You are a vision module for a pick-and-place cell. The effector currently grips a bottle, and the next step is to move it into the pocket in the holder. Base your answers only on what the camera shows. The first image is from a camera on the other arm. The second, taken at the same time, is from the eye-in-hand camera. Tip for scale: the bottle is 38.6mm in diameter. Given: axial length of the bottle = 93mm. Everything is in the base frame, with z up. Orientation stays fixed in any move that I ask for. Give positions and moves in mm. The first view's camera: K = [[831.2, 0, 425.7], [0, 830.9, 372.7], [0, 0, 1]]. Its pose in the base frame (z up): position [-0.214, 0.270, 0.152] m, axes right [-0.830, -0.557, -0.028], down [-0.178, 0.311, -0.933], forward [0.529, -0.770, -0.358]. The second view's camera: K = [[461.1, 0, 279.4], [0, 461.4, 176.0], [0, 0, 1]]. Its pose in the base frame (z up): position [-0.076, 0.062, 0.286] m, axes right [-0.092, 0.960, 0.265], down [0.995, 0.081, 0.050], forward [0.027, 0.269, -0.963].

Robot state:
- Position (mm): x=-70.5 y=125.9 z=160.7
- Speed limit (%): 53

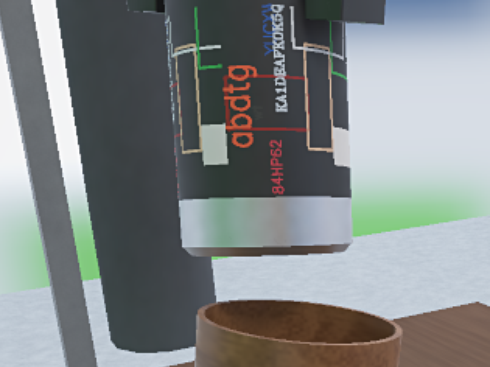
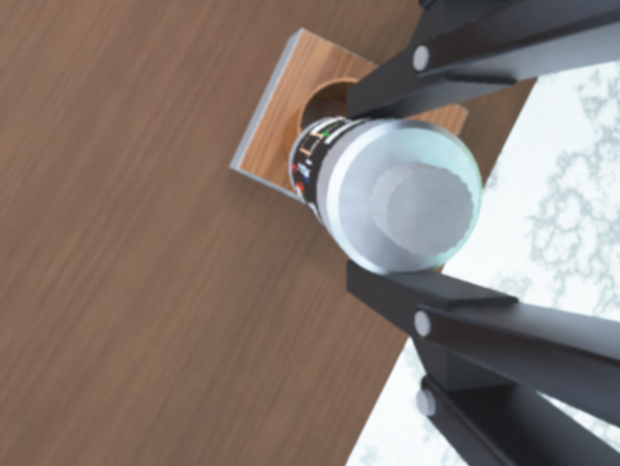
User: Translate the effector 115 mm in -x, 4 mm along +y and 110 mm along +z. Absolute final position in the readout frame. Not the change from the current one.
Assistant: x=-185.5 y=129.9 z=270.7
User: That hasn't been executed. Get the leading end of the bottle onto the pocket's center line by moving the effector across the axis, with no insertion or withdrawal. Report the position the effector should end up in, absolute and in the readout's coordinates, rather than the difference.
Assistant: x=-87.9 y=132.7 z=160.8
